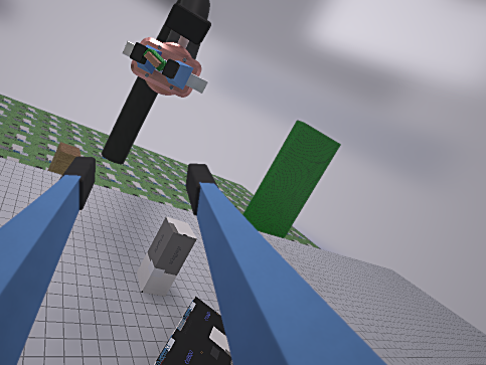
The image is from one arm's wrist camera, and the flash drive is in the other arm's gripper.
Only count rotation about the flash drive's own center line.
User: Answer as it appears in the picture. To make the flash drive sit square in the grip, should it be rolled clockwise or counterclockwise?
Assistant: counterclockwise
